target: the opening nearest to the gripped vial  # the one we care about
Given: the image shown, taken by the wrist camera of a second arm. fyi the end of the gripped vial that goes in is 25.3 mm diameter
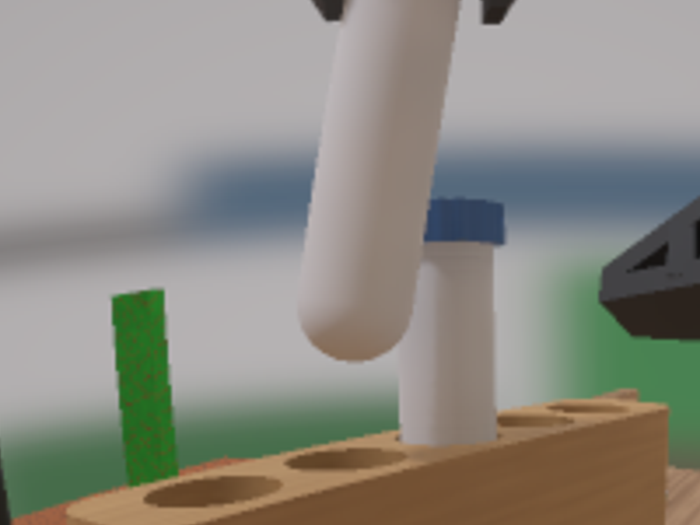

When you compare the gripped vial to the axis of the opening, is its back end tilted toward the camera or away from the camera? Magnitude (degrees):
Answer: 0°

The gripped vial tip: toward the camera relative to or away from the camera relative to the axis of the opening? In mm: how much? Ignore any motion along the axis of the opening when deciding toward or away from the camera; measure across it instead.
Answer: Hard to tell from this view: probably between 19 mm toward and 1 mm away. I'd look again from closer, or from another side.

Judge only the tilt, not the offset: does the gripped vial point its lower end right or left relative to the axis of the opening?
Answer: Left

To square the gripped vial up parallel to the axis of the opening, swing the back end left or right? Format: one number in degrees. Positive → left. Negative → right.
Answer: 10

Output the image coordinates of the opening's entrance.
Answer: (346, 459)

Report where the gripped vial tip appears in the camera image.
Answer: (347, 360)

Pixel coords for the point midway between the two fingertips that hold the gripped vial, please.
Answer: (414, 12)

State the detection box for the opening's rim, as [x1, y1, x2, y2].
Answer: [284, 448, 408, 471]

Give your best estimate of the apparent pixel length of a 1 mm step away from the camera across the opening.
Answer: 0.8

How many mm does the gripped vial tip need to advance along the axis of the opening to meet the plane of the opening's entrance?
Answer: 23 mm

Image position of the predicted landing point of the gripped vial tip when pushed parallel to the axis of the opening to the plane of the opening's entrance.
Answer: (352, 462)
